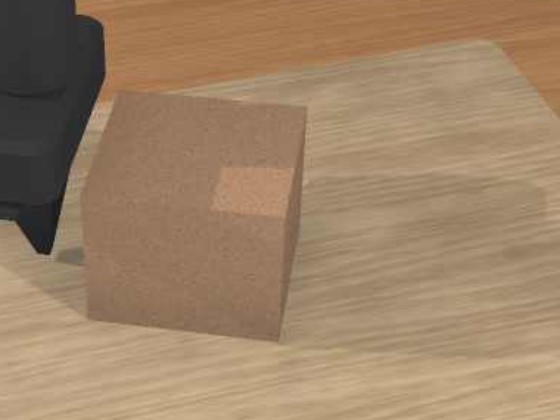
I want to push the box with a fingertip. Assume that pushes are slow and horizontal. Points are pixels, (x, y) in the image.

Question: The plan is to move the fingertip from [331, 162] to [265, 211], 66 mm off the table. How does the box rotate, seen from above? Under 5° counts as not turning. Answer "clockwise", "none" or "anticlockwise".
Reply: clockwise
